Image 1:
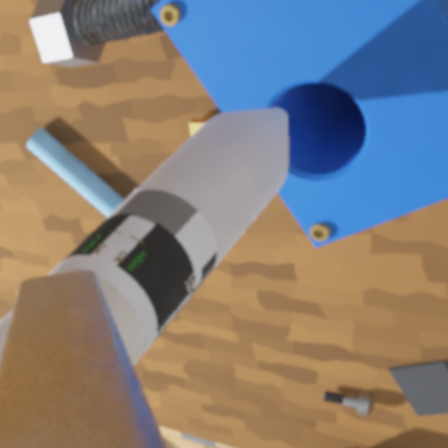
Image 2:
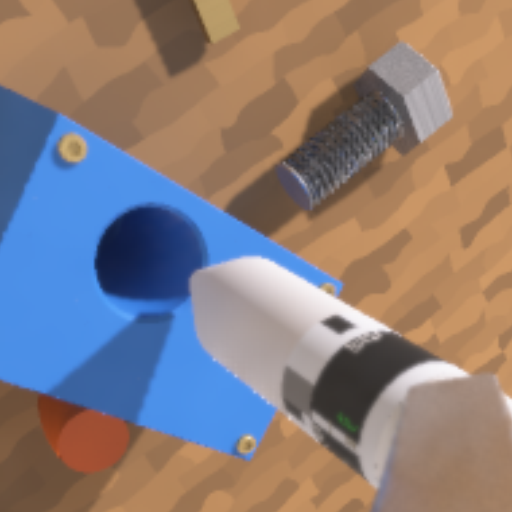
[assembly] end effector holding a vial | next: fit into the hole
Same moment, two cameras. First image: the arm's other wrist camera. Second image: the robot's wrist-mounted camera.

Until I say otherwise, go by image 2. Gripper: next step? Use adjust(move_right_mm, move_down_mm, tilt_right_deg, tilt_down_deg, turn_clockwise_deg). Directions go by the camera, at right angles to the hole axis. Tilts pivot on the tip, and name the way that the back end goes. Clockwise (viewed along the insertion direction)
adjust(-10.2, -4.8, 0, -1, 0)
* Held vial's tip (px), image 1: [276, 118]
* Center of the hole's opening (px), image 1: [312, 132]
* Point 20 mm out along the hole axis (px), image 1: [286, 164]
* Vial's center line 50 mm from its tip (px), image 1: [199, 202]
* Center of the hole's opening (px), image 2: [152, 265]
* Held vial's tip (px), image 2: [201, 282]
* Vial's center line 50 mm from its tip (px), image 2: [294, 345]
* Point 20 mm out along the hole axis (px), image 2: [183, 286]
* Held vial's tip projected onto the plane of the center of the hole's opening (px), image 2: [189, 274]
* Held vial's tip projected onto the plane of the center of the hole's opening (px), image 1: [287, 107]
